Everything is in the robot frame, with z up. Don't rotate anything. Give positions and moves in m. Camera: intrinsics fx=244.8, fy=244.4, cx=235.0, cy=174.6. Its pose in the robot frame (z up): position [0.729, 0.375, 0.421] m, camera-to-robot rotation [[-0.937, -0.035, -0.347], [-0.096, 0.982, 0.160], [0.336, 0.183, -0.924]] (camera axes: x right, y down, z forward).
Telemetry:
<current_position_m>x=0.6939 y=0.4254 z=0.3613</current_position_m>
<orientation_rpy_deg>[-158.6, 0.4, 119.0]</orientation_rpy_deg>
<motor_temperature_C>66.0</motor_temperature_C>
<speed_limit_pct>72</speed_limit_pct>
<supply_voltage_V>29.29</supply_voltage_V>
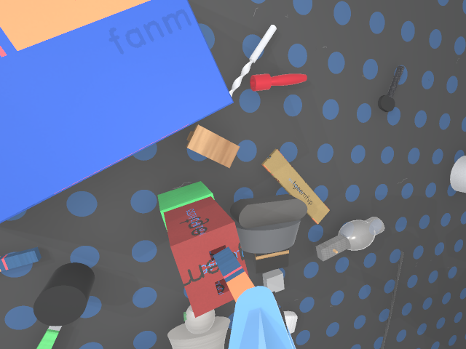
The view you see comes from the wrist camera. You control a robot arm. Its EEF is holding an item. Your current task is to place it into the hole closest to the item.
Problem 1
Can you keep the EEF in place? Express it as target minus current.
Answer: x=0.0000 y=0.0000 z=0.0000
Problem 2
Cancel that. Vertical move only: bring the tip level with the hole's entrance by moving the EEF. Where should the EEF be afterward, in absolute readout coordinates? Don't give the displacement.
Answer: x=0.6939 y=0.4254 z=0.3559
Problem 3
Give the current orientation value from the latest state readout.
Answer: [-158.6, 0.4, 119.0]
